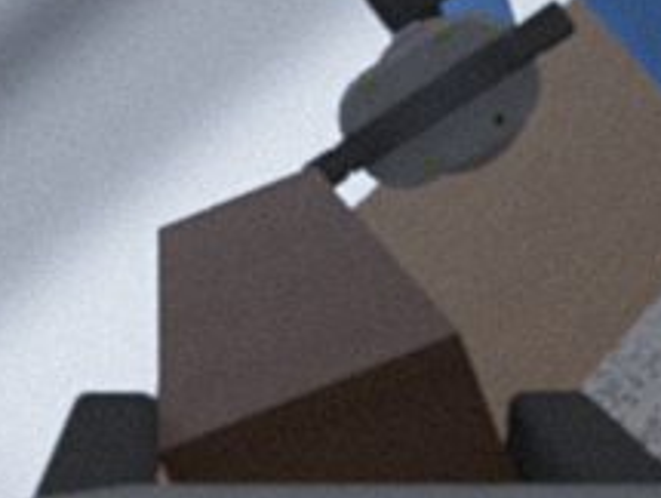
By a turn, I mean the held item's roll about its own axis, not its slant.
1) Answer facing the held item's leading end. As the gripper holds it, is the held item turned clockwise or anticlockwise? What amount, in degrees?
Clockwise, 22°
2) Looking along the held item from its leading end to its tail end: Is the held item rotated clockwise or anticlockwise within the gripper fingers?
Clockwise
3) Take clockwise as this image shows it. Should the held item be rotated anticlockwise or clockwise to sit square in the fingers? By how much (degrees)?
Clockwise, 22°
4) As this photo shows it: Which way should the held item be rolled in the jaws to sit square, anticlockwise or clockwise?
Clockwise
